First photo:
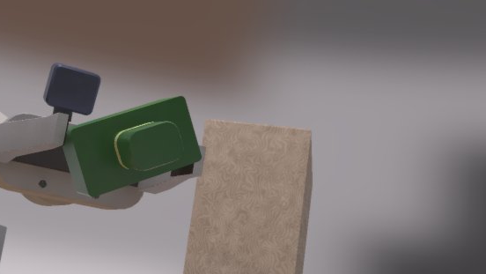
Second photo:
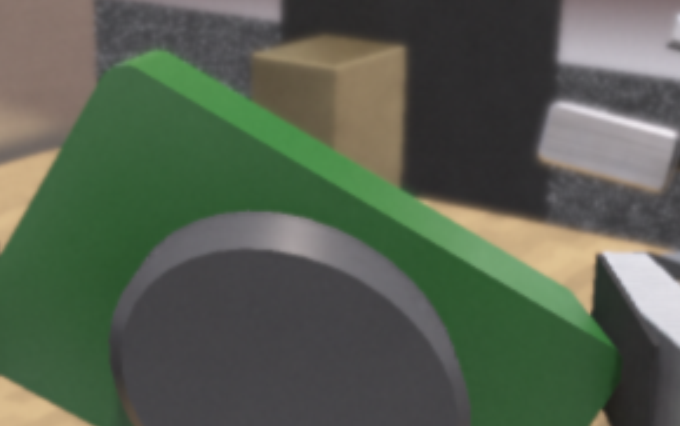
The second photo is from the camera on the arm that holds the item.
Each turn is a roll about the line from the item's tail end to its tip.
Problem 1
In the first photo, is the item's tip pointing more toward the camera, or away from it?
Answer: Toward

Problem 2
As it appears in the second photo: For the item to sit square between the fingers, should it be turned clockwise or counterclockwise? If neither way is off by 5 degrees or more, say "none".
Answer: Counterclockwise

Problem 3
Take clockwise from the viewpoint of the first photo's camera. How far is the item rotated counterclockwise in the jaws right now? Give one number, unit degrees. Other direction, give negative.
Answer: 29

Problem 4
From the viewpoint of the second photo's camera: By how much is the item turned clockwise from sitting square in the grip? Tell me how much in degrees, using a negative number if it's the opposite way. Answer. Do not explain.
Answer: 29

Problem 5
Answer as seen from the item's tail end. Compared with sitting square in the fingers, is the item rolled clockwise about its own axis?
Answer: Yes
